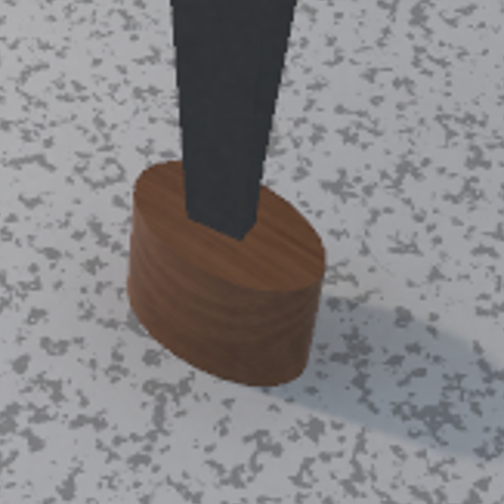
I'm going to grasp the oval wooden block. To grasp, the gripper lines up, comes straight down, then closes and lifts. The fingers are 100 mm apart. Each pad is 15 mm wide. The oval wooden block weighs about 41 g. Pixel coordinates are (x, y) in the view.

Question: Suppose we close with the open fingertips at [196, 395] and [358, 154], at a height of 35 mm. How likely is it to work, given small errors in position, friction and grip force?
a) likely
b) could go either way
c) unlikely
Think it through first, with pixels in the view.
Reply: Way in: clear.
The fingers overlap it by 6 mm from their tips.
Width at the pads: 33 mm
Once gripped, the pads press on it about 10° from head-on.
Weight: about 41 g
Center of mass: [222, 273], 17 mm horizontally from the middle of where it's gripped
The pads can hold that.
Answer: a
